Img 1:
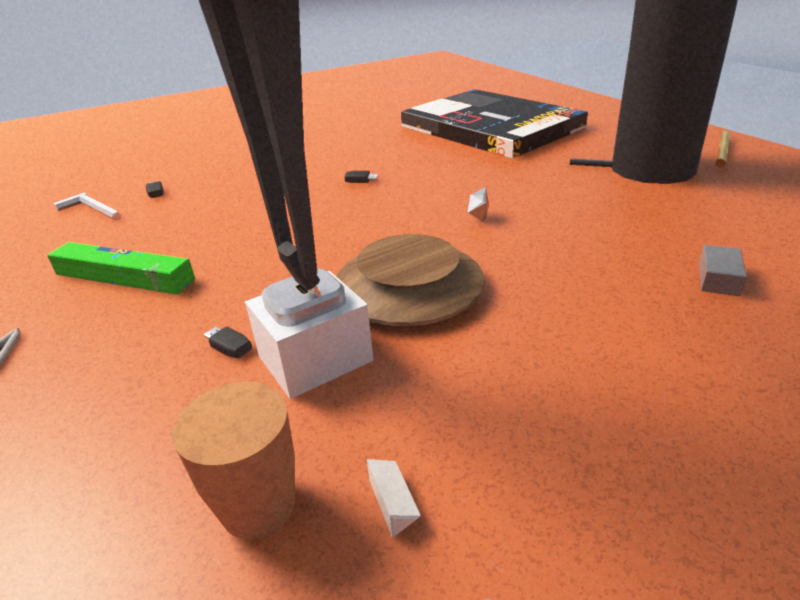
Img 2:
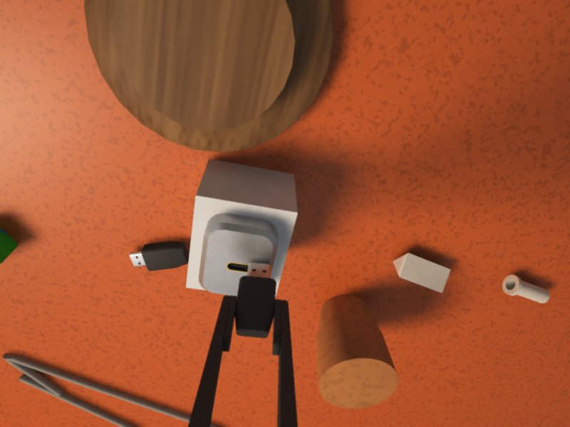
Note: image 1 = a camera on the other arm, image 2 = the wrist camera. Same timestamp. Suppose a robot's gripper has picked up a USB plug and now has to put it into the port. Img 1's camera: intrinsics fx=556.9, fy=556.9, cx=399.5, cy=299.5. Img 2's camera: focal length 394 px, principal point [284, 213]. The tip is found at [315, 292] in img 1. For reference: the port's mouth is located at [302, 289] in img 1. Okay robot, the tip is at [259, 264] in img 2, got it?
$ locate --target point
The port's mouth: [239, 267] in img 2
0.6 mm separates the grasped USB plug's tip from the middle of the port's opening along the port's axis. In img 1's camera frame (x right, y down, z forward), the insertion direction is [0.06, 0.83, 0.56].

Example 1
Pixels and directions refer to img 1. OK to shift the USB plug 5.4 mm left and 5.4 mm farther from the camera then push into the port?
Not yet. Tilt the USB plug's rear end 18 degrees right and 7 degrees farther from the camera, pivoting on its tip. Twist it 6 degrees clockwise, as seen from its rear end. Then make that move, and guide it straight in.
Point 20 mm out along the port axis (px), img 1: [294, 248]
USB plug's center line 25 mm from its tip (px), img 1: [288, 250]
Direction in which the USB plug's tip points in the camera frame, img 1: [0.34, 0.66, 0.67]
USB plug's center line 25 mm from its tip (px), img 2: [252, 331]
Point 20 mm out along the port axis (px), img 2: [234, 307]
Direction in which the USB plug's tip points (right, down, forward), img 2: [0.05, -0.77, 0.64]
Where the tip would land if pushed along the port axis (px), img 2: [260, 263]
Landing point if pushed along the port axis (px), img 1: [315, 293]
